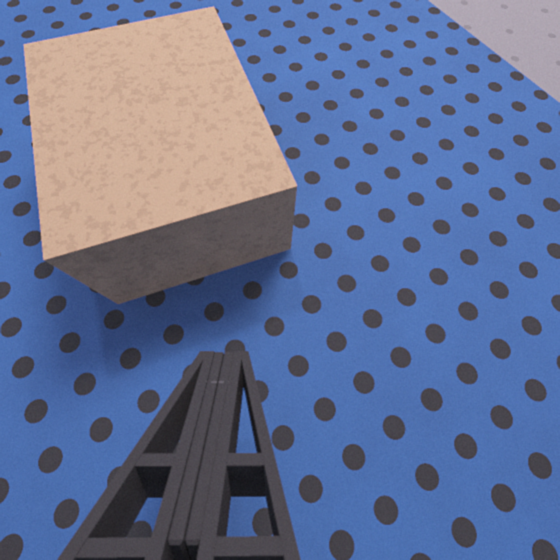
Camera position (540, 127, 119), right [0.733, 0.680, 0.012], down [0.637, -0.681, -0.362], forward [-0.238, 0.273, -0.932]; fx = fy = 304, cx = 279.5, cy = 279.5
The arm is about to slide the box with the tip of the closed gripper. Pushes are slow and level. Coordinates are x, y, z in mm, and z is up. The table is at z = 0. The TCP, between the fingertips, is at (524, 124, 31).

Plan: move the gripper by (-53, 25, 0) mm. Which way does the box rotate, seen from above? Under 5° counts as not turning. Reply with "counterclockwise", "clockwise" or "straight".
straight
